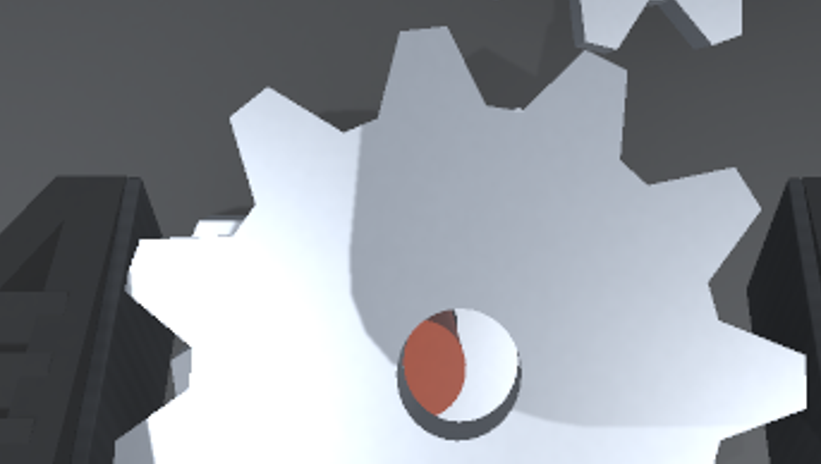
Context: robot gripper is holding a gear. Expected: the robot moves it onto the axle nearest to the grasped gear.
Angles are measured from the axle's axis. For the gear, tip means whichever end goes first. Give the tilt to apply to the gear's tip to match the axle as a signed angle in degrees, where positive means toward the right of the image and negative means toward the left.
-3.5°
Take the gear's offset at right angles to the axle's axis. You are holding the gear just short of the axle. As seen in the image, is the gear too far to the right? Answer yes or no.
Yes
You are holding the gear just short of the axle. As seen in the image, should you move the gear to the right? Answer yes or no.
No
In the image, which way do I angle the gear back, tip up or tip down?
Tip up
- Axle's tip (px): [418, 369]
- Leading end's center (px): [460, 360]
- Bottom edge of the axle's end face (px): [417, 420]
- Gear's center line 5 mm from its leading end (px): [459, 369]
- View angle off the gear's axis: 5.6 deg
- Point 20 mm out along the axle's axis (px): [424, 438]
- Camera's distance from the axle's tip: 9.5 cm
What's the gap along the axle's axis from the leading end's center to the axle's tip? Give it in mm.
Unclear from nearly end-on: about 0 to 11 mm. A side view would help.
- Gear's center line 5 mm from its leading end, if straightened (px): [464, 375]
